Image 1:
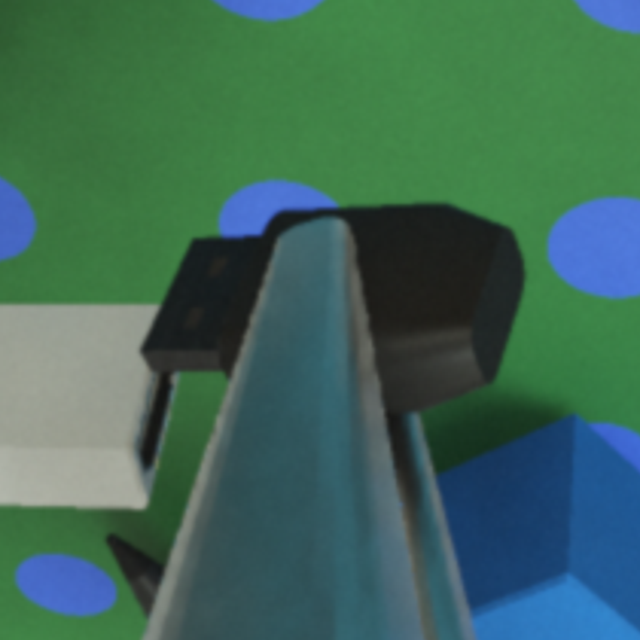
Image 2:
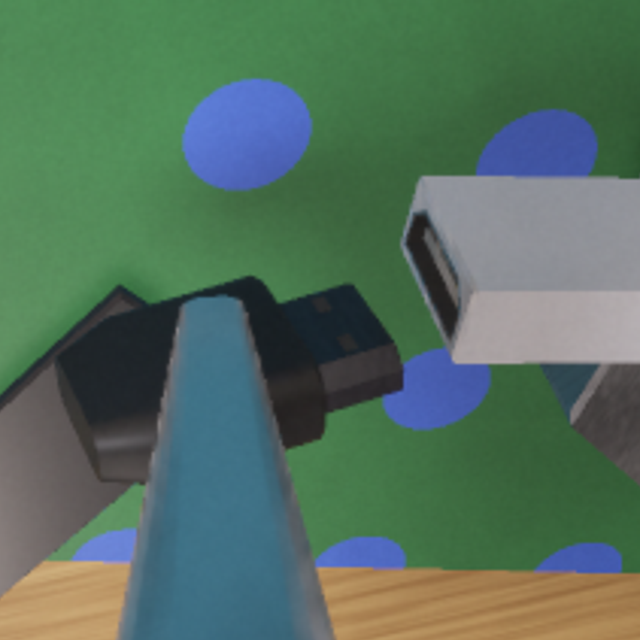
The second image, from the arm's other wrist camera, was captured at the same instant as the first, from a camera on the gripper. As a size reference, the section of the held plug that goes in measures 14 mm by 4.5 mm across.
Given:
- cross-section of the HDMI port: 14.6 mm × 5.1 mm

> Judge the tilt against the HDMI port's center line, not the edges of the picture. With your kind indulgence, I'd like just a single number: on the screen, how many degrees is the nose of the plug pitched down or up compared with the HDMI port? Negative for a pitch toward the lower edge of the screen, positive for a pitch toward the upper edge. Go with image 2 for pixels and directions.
+16°
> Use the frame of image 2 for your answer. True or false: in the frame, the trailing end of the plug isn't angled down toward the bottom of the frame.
False
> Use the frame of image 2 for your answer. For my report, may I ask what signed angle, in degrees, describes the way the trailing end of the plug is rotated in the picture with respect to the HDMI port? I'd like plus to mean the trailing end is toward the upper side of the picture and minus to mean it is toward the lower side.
-16°
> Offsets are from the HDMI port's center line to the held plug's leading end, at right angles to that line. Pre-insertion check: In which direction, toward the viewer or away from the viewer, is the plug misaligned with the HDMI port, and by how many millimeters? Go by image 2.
Away from the viewer, 8.3 mm
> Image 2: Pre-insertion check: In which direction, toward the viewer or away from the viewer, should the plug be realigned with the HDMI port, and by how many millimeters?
Toward the viewer, 8.3 mm
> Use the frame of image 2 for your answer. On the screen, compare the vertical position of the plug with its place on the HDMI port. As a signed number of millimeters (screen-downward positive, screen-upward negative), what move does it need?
-5.9 mm
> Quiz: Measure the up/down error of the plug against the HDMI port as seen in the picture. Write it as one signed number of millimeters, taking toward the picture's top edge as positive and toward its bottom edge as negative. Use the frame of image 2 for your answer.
-5.9 mm
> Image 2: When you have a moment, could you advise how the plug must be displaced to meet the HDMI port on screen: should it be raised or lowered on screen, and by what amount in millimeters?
Raised, 5.9 mm
